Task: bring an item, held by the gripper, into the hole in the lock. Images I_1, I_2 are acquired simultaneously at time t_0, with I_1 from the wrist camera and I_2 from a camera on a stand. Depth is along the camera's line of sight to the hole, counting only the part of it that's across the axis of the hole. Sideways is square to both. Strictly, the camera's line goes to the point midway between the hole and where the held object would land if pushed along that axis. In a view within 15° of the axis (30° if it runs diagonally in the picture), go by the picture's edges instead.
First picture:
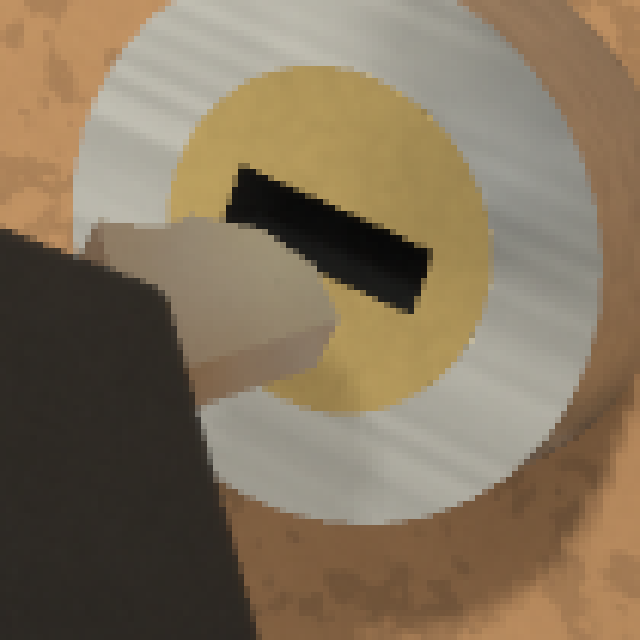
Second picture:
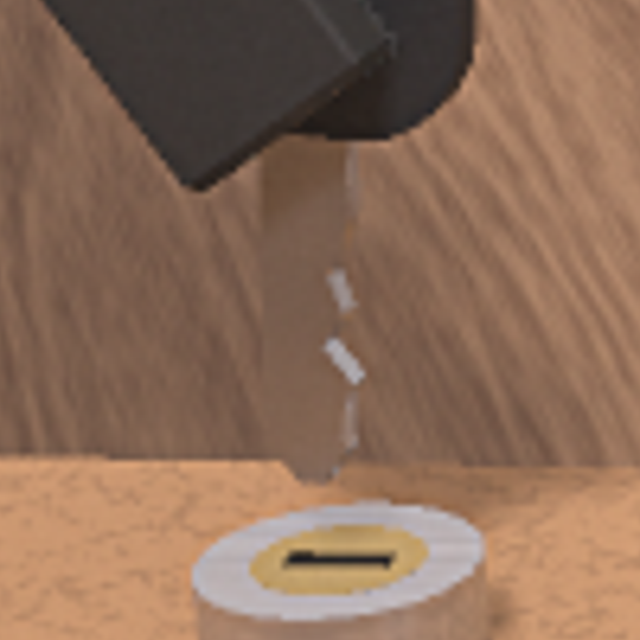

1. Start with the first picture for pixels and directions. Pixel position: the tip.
[277, 271]

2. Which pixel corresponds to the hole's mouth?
[325, 238]

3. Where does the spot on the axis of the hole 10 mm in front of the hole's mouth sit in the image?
[220, 279]

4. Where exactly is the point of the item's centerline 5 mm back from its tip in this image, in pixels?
[216, 289]

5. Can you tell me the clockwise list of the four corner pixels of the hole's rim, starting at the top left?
[240, 163], [433, 250], [412, 316], [220, 227]

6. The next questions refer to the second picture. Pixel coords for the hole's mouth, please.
[339, 560]

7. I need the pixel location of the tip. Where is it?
[318, 477]

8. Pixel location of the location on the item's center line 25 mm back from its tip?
[311, 186]

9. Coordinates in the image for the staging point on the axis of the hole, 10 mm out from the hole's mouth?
[330, 445]

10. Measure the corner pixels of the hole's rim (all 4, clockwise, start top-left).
[291, 552], [397, 554], [387, 568], [279, 566]

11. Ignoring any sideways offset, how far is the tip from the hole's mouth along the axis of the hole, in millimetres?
7.3 mm

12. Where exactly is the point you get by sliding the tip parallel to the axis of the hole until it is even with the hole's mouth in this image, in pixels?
[324, 561]

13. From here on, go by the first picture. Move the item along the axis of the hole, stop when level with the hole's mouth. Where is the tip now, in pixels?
[352, 242]

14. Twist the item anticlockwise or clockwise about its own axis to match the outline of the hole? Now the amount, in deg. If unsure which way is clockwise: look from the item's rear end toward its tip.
anticlockwise, 9 degrees

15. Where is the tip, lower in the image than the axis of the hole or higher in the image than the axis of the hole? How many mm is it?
lower, 0.5 mm

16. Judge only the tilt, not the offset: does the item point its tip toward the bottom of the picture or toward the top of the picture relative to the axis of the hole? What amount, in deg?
down, 3 degrees

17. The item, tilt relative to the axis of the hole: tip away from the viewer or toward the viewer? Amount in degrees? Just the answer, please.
toward, 2 degrees

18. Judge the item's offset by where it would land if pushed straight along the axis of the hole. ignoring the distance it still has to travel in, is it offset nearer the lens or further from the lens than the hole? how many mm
nearer the lens, 1.0 mm

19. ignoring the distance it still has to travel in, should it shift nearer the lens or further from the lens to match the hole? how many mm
further from the lens, 1.0 mm

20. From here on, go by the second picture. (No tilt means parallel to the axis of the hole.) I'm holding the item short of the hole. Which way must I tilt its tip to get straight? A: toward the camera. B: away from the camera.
A

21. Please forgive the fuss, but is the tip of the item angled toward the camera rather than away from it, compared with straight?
No

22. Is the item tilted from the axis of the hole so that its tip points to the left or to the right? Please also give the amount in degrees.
left, 3 degrees
